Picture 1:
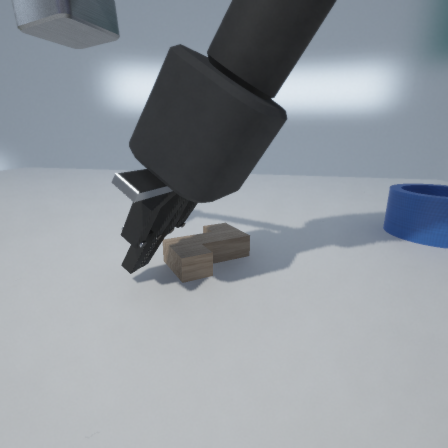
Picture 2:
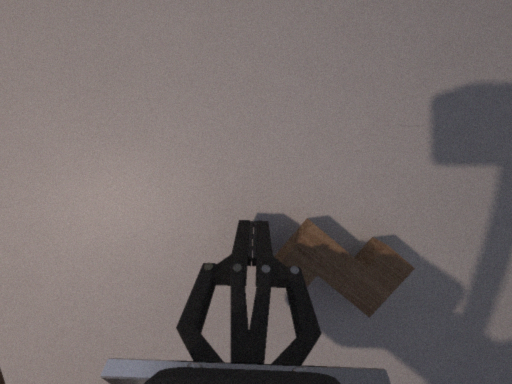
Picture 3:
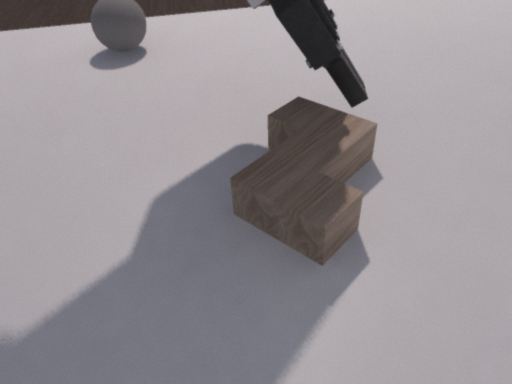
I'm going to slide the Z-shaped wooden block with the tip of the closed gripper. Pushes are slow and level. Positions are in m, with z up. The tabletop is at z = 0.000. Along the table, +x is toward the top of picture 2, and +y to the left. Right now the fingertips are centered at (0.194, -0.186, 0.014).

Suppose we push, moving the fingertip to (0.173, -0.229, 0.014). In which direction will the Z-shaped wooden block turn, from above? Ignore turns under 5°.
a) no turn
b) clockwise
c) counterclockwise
a
